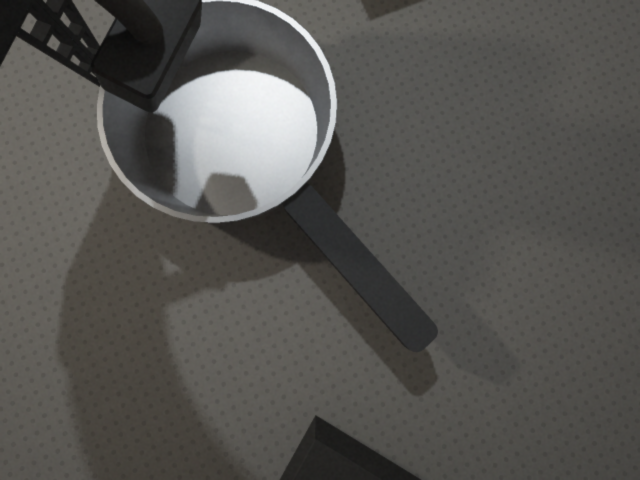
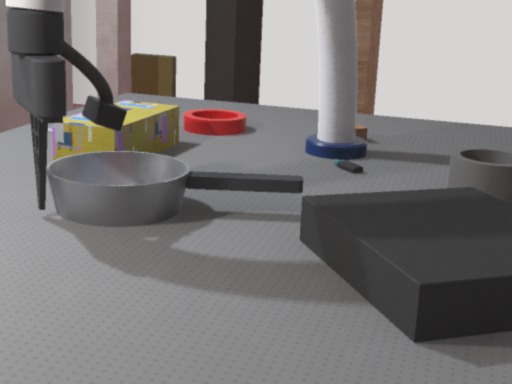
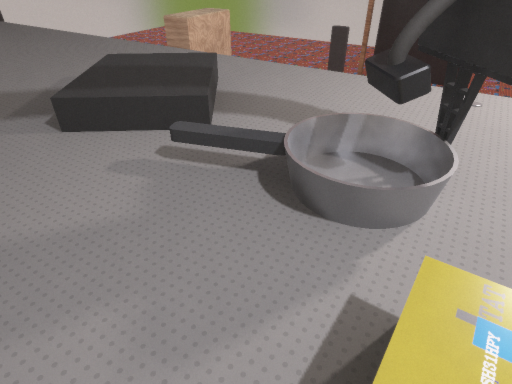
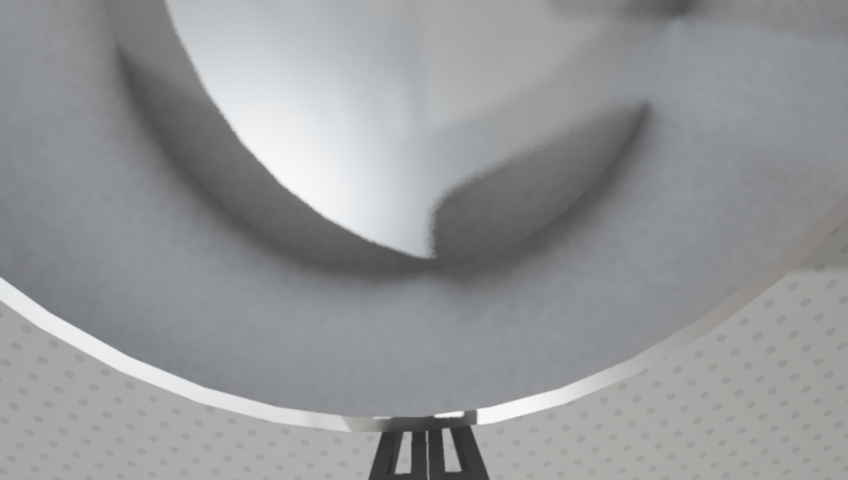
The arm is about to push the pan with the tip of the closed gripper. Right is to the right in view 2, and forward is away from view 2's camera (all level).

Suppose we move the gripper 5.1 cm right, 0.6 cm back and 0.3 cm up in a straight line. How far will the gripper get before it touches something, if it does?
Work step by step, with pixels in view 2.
Path of the gripper's tip: (41, 208) to (90, 209)
Height above the table: 0.8 cm to 1.2 cm
After 0.7 cm, a finger hits the pan at (48, 172).
Answer: About 0.7 cm
